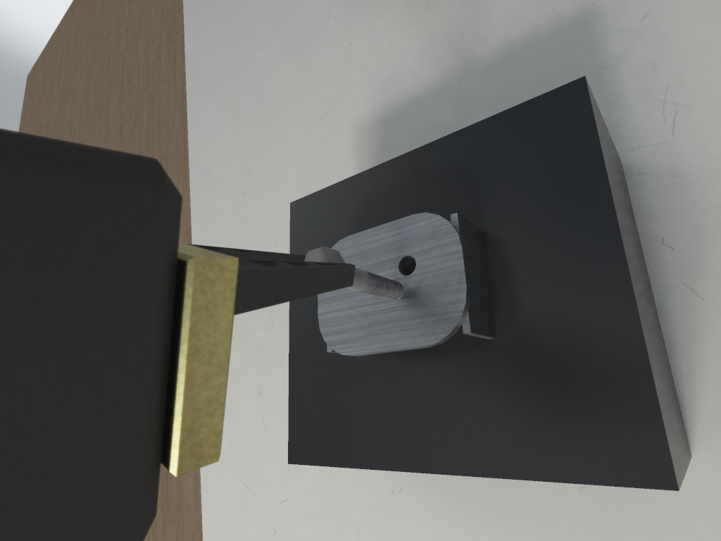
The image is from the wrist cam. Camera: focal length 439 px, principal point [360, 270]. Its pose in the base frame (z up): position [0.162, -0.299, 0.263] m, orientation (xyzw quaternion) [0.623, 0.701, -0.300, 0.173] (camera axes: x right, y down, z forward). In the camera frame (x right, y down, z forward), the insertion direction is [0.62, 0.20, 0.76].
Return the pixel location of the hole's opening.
[407, 265]

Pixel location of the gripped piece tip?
[395, 291]

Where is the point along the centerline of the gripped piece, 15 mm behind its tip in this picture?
[373, 284]

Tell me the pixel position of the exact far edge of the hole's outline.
[399, 263]

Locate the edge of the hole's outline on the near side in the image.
[415, 268]

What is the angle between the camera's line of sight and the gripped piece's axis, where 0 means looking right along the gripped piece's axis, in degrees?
35.0

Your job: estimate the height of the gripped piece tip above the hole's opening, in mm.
3.6

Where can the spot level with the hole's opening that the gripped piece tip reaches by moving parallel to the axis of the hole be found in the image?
[400, 292]

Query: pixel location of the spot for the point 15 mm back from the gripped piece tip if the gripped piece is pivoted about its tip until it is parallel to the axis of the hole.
[373, 284]

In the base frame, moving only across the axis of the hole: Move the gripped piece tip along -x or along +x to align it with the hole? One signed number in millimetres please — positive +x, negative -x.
-11.3

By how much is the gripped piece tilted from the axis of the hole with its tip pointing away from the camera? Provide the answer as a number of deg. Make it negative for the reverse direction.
0.4

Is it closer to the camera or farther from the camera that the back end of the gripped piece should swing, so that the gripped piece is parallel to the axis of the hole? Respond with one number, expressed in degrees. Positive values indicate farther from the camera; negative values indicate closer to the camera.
0.4

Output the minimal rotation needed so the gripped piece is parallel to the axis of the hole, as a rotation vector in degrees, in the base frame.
[0, 0, 0]

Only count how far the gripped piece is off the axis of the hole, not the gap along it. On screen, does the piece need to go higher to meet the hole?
Yes

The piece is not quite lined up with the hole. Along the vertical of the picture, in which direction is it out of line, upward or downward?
Downward

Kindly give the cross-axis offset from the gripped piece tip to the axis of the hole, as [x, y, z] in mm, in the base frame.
[-11.3, 1.1, 0.0]

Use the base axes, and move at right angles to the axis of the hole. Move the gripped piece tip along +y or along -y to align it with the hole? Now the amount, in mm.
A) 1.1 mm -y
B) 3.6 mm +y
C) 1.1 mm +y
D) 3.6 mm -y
C

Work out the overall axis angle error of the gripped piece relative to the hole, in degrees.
0.4
